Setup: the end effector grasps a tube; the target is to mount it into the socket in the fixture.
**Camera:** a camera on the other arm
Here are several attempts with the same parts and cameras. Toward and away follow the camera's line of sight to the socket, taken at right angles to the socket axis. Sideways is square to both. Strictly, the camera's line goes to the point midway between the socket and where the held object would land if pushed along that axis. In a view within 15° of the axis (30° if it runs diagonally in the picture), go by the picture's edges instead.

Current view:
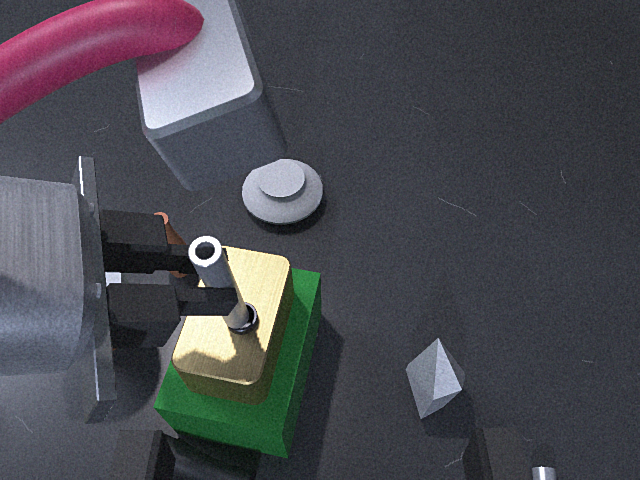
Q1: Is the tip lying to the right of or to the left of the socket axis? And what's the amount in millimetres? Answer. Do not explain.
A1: left, 2.2 mm
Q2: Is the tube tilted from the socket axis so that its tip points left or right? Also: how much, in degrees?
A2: right, 2 deg
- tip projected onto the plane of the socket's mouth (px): [236, 317]

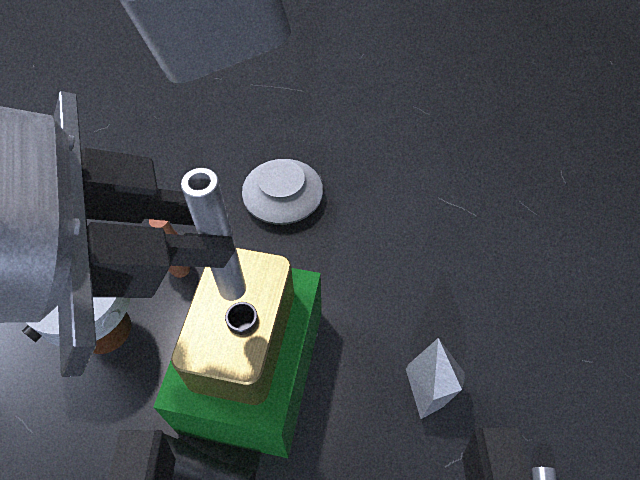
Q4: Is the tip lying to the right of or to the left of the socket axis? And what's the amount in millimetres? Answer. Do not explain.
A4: 0.0 mm
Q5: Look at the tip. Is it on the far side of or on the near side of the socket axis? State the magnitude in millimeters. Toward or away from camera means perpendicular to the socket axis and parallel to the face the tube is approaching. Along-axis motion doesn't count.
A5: 0.0 mm
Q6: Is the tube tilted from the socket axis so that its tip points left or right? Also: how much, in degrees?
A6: 0 deg
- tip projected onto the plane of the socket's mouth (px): [241, 315]

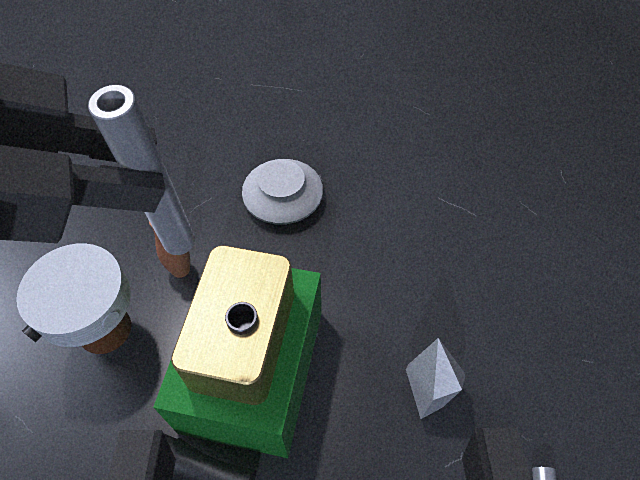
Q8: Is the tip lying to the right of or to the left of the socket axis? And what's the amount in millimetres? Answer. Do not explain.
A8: left, 13.9 mm
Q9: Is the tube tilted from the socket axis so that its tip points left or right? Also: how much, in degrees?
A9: right, 2 deg
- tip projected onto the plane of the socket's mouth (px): [211, 317]
